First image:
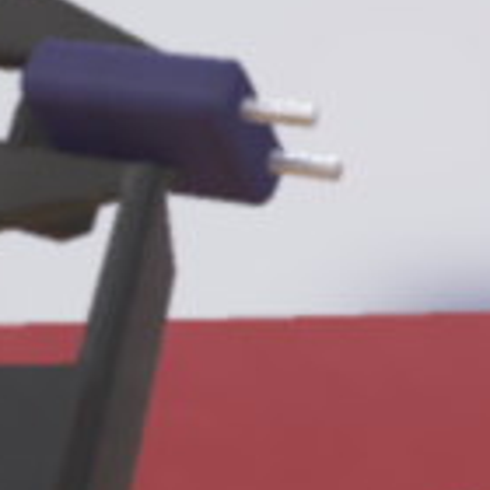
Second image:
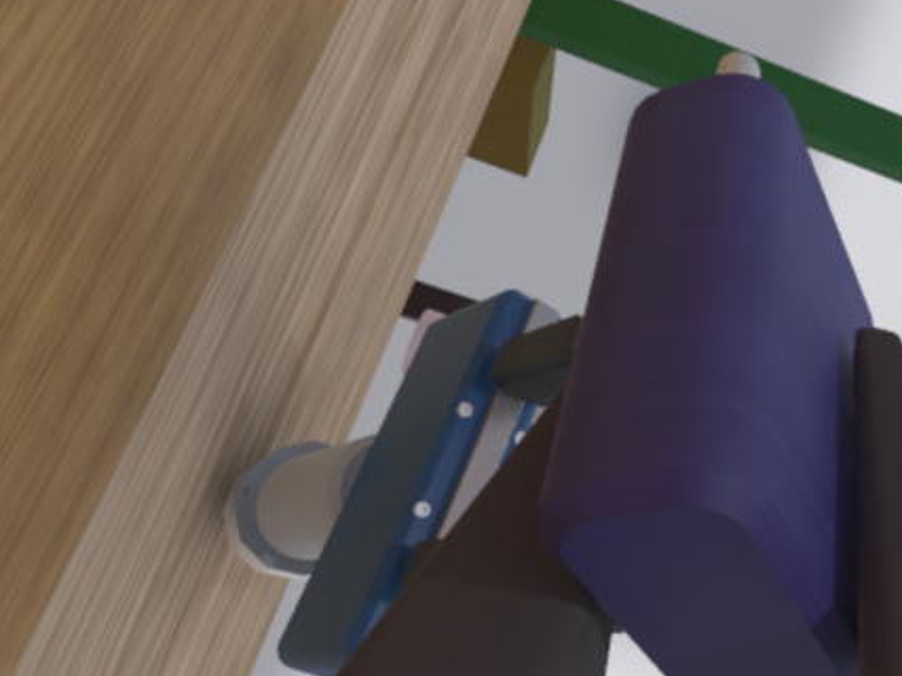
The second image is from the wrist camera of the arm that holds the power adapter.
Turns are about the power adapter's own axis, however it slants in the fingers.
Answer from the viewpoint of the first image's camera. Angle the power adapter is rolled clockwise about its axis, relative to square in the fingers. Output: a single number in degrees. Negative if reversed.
18.4
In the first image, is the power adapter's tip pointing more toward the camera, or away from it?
Toward
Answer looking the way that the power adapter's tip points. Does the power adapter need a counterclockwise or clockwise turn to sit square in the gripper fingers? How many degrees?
Clockwise, 18.4 degrees
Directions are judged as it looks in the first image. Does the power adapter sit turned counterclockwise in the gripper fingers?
No
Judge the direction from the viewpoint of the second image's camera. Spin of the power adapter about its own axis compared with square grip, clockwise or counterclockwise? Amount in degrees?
Counterclockwise, 18.4 degrees
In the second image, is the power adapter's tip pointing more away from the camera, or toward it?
Away
